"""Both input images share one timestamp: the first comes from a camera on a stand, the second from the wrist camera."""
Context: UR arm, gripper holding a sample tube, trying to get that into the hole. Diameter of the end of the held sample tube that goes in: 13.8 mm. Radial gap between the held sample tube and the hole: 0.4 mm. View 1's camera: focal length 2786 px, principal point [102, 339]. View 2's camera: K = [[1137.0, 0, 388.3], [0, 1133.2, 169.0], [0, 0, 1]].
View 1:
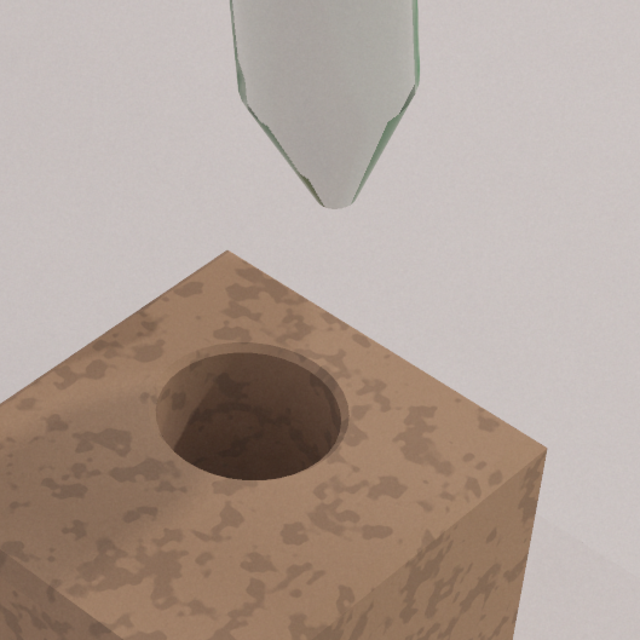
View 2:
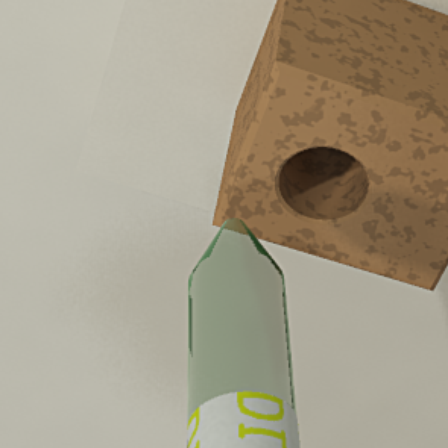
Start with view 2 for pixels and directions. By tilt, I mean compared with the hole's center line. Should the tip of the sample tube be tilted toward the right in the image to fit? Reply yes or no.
yes
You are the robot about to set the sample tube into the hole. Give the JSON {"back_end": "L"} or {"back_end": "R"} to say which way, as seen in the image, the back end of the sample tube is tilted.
{"back_end": "R"}
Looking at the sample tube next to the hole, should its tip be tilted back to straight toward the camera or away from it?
Its tip should be tilted back away from the camera.
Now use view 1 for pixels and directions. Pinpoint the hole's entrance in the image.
[248, 409]
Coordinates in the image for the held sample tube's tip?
[336, 193]
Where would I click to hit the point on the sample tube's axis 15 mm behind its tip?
[326, 50]
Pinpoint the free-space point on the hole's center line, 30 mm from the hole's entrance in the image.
[273, 104]
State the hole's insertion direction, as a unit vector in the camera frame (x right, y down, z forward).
[-0.02, 0.74, 0.67]
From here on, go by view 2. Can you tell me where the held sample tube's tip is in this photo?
[234, 226]
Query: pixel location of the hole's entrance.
[323, 186]
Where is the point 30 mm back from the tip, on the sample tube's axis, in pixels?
[240, 380]
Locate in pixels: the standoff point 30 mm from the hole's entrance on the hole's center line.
[313, 311]
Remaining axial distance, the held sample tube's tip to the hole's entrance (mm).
12.9 mm
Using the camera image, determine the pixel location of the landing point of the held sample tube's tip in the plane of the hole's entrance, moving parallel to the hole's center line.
[242, 177]
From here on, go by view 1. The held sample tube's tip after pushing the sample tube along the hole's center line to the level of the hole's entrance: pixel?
[323, 316]
